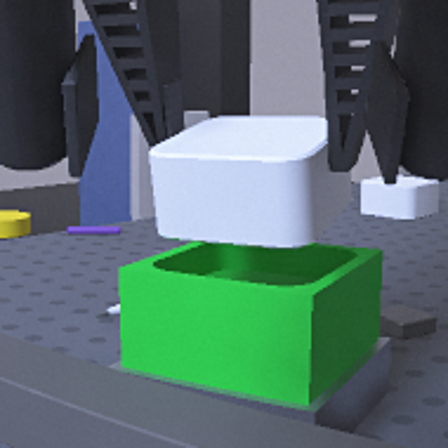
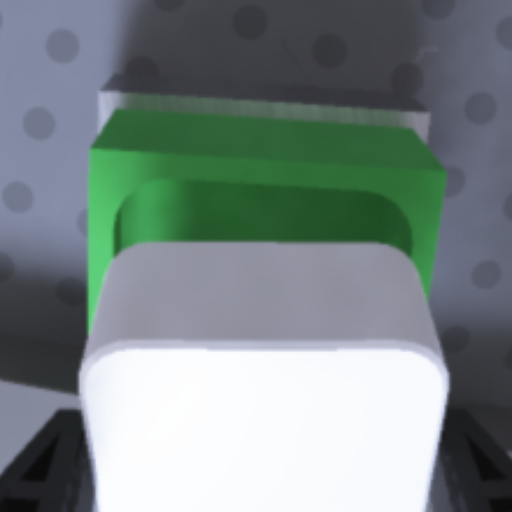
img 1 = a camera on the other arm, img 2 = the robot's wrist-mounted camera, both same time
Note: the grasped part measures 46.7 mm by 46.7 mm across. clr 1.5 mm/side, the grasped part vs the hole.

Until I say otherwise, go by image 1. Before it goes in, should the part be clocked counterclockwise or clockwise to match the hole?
clockwise

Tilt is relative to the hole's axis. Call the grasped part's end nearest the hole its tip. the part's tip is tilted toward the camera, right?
no

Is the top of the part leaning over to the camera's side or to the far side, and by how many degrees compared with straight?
To the camera's side, 9 degrees.

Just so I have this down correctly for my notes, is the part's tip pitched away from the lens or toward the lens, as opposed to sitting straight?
Away

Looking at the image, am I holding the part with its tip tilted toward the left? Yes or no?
No

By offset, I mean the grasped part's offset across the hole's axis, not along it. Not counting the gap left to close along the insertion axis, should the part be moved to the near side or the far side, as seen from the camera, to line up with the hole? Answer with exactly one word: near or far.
far
